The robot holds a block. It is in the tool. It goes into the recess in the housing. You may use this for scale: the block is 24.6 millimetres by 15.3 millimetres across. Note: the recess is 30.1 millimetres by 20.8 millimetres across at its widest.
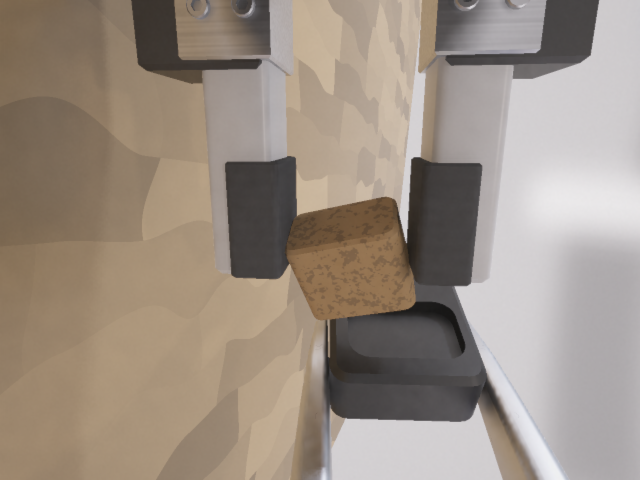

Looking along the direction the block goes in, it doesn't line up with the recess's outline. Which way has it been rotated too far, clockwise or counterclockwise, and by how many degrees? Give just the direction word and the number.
clockwise 5.2
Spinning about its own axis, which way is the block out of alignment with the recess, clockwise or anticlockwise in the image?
It's out clockwise.
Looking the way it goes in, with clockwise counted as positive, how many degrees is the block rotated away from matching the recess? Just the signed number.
+5.2
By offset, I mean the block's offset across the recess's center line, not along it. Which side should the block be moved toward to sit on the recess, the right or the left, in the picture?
right
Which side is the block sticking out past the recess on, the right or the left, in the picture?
left
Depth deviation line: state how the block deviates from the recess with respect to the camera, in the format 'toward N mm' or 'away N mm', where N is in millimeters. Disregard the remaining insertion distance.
toward 5.2 mm
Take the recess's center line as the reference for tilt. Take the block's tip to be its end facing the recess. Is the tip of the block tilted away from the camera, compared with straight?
Yes
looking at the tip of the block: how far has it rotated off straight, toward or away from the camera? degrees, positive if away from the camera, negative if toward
+5.9°
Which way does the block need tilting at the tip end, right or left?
Left
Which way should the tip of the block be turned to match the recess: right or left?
Left
